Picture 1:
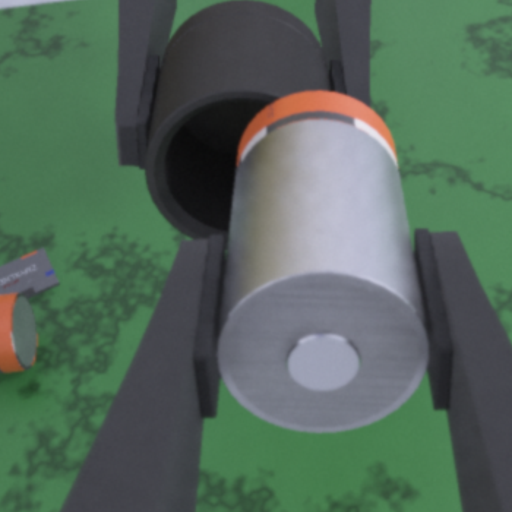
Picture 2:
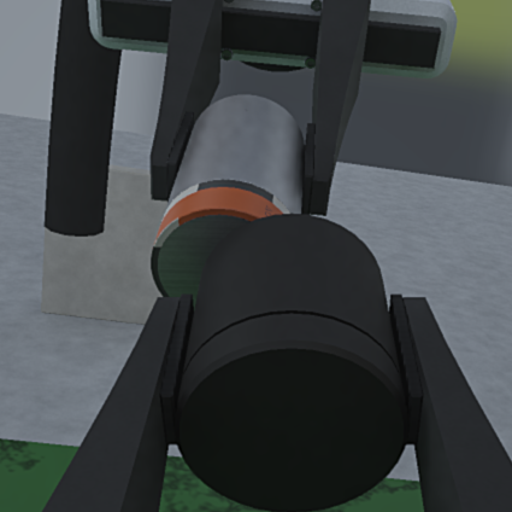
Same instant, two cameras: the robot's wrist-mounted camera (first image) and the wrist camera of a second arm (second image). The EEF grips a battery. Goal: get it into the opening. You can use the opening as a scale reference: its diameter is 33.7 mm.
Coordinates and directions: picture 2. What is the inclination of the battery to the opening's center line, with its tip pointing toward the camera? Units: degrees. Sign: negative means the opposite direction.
-3.4
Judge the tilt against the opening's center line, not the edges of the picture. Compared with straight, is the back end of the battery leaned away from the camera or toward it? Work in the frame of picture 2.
Toward the camera
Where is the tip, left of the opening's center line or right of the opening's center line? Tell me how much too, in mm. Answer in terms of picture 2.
left, 15.5 mm
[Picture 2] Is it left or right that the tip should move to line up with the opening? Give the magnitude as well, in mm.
right, 15.5 mm
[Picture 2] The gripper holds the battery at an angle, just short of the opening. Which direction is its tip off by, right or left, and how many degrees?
Left, 2.2 degrees
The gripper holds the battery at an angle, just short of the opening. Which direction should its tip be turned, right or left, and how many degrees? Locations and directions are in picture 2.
Right, 2.2 degrees
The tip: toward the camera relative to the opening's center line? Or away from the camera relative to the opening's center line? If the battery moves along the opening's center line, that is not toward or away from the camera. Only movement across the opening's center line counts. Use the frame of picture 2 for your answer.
toward
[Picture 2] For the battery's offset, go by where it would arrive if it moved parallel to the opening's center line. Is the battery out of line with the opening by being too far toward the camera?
Yes
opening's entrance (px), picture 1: (243, 176)
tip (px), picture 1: (316, 162)
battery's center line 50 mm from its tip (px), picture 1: (321, 313)
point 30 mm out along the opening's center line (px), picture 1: (242, 266)
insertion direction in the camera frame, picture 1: [-0.06, -0.60, 0.80]
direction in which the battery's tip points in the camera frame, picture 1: [-0.02, -0.55, 0.84]
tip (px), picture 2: (223, 272)
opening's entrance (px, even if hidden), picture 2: (291, 294)
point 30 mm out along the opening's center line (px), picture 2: (291, 229)
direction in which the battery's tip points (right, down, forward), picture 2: [-0.04, 0.59, -0.81]
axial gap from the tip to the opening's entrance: 1.6 mm
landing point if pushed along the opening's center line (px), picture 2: (223, 275)
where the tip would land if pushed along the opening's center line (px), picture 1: (316, 157)
